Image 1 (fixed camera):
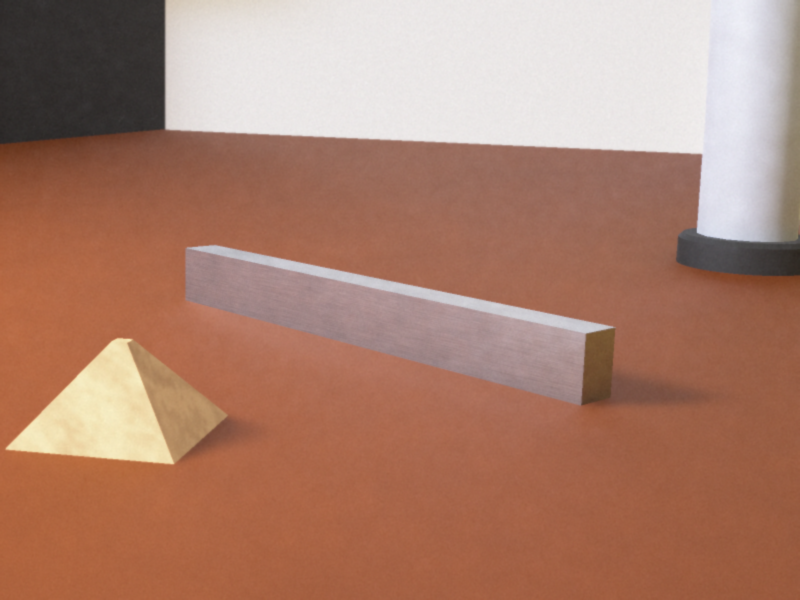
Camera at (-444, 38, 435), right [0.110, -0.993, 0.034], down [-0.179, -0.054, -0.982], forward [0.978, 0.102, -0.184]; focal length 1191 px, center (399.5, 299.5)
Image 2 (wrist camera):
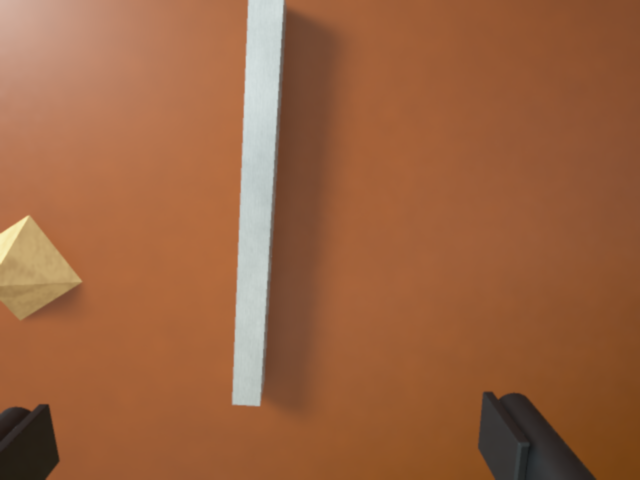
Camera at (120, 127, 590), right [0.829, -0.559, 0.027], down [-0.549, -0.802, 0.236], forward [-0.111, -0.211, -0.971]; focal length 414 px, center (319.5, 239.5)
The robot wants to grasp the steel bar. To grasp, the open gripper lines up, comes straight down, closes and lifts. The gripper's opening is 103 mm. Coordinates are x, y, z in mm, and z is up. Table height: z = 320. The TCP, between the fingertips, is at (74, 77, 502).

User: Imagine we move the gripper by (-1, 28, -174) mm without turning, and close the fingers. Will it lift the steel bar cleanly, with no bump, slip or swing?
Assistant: Yes
